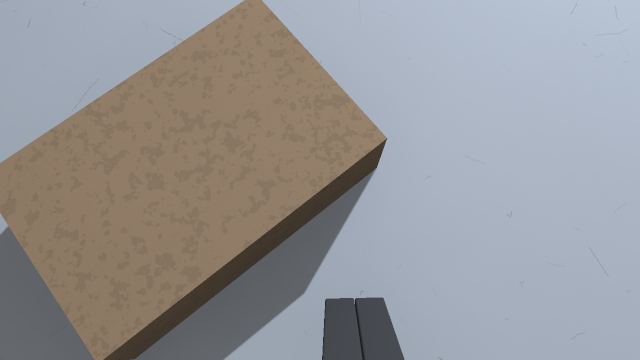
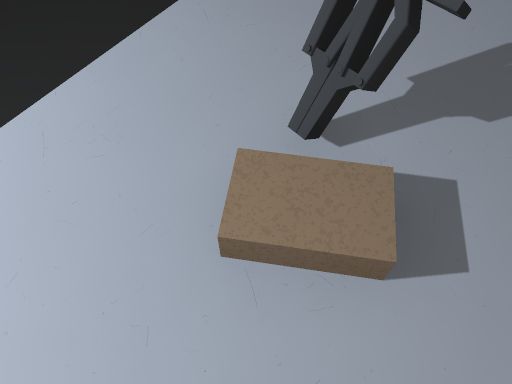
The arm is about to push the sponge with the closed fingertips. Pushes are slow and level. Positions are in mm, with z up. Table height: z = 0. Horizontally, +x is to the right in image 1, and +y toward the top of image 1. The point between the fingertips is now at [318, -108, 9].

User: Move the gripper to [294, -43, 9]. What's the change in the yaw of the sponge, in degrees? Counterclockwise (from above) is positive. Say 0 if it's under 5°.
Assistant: 38

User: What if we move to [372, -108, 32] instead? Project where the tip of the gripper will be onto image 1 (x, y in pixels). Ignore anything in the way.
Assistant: [595, 328]

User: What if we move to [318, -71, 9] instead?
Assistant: [351, 202]
